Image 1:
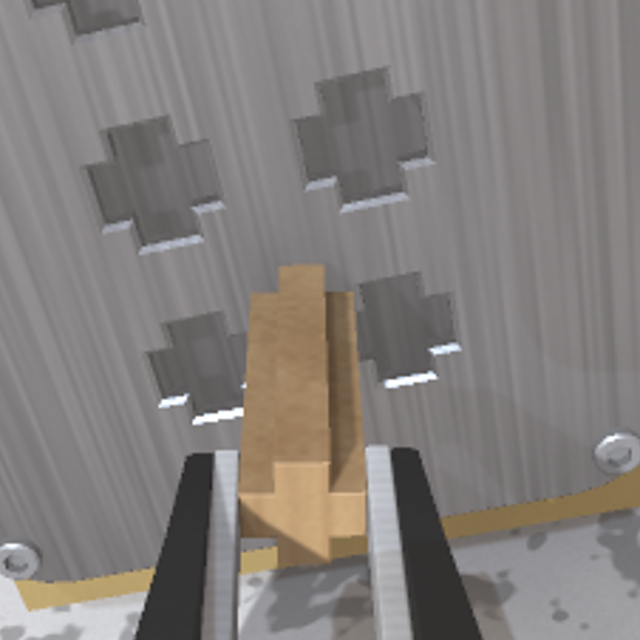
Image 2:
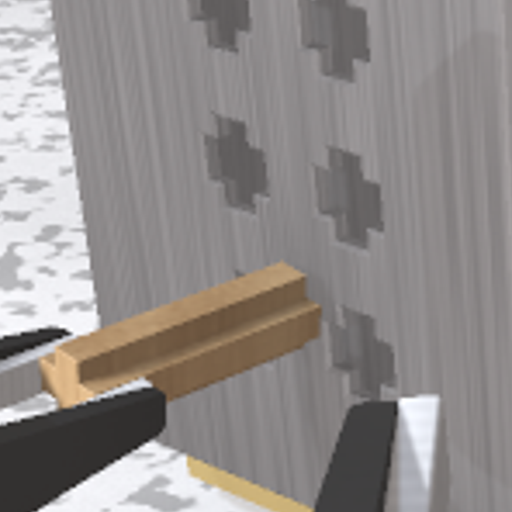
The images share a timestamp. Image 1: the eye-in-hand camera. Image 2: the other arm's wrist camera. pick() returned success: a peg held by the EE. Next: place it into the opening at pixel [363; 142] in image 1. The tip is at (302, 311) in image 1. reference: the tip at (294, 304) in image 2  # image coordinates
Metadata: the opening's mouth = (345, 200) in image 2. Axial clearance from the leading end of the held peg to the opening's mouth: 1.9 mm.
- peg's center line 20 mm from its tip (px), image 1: (302, 425)
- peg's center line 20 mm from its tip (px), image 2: (159, 356)
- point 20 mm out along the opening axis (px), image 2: (209, 250)
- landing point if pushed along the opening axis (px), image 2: (306, 299)
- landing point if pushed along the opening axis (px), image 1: (302, 301)

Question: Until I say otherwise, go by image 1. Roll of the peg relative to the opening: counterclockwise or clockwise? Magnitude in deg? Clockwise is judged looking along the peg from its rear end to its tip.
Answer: 11° clockwise

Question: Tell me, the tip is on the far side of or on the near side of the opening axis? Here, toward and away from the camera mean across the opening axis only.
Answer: far side

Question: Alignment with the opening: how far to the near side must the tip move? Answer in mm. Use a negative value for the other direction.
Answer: 15.1

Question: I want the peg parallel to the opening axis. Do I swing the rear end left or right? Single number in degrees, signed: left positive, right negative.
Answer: -1

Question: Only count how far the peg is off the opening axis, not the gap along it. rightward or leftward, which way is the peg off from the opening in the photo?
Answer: leftward

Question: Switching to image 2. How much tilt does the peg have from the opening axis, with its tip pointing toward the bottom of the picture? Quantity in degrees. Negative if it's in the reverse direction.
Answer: 0
